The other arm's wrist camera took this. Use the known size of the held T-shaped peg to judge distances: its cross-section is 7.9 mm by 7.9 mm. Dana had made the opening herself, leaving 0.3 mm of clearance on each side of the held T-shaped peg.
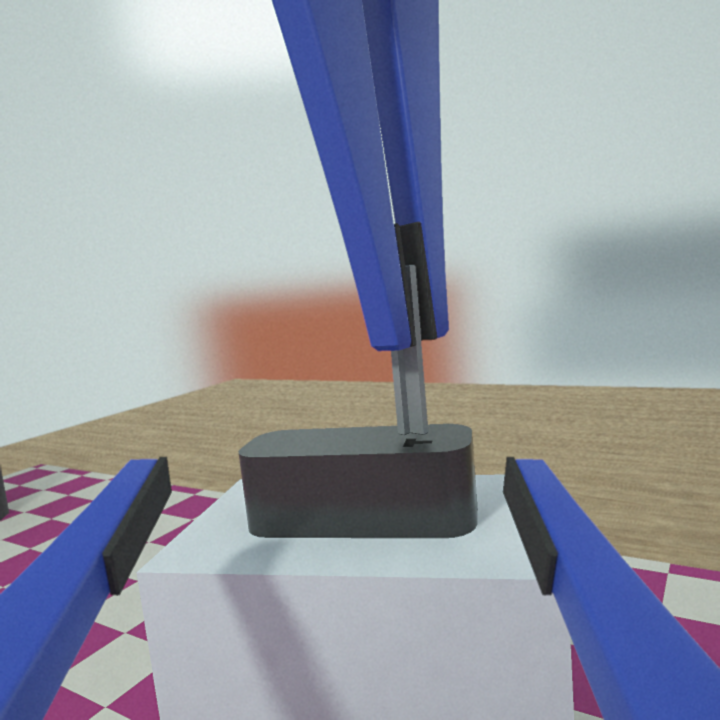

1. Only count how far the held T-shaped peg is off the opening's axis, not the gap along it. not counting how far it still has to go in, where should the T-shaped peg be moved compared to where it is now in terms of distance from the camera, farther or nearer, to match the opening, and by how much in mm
nearer, 5.3 mm
